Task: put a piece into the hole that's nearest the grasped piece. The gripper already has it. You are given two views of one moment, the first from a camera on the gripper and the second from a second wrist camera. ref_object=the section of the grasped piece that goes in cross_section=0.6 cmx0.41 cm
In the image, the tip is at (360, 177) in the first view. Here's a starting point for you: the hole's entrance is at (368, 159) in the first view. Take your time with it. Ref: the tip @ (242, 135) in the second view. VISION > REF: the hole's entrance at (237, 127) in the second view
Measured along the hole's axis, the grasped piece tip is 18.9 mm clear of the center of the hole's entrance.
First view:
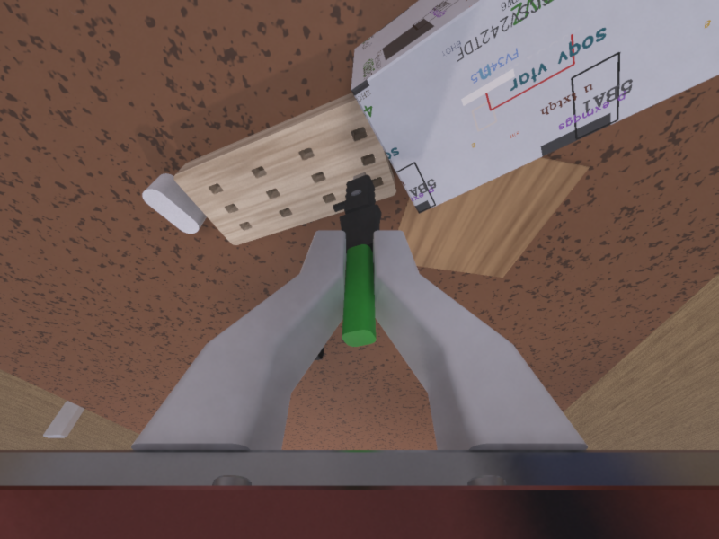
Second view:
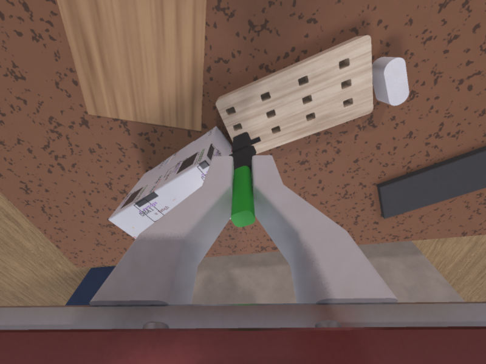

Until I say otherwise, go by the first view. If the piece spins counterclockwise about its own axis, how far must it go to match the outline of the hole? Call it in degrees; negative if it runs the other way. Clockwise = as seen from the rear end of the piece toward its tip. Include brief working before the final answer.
Across its tip, its midline runs from (354, 180) to (366, 175)
Matched to the hole, that would run from (354, 179) to (366, 175)
So it's rolled about 2° counterclockwise
So: -2
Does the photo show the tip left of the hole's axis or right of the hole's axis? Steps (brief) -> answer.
Tip at (360, 177), hole at (368, 159)
Gap along the axis ≈ 18.9 mm
Pushed straight in, it lands at (360, 159)
Its miss has a component of 7.5 px left
Scale that way ≈ 1.96 px/mm
Offset = 7.5 / 1.96 = 3.8 mm
So: Left
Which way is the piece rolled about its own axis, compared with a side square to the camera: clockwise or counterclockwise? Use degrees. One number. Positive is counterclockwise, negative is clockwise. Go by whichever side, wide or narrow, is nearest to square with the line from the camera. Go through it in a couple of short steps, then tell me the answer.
Across its tip, its midline runs from (354, 180) to (366, 175)
Square to the camera, that would run from (354, 177) to (367, 177)
So it's rolled about 23° counterclockwise
So: 23
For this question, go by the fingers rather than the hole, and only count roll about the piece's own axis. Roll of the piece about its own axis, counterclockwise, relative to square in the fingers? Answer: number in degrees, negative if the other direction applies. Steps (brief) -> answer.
Across its tip, its midline runs from (354, 180) to (366, 175)
Square in the fingers, that would run from (354, 177) to (367, 177)
So it's rolled about 22° counterclockwise
So: 22
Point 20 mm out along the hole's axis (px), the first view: (369, 179)
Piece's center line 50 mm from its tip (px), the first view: (360, 249)
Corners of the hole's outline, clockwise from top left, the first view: (360, 157), (373, 153), (376, 162), (363, 166)
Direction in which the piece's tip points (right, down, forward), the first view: [0.01, -0.71, 0.70]
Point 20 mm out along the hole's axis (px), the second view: (237, 136)
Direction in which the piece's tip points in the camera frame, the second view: [-0.01, -0.55, 0.83]
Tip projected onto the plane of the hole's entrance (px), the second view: (242, 127)
